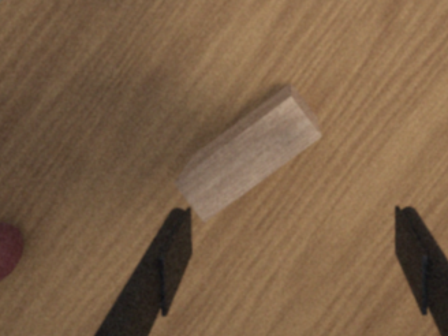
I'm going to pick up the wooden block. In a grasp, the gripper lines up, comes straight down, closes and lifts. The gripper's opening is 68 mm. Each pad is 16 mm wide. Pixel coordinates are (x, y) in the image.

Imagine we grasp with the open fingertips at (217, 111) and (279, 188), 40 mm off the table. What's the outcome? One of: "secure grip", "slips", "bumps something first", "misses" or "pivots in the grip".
secure grip
